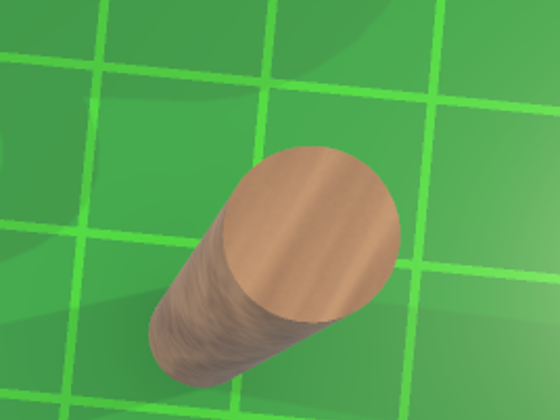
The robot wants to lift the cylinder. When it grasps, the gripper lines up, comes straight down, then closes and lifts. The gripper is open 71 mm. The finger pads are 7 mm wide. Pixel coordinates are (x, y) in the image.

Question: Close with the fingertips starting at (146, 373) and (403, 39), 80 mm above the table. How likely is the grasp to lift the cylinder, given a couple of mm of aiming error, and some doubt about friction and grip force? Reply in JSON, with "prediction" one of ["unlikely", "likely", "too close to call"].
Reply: {"prediction": "too close to call"}
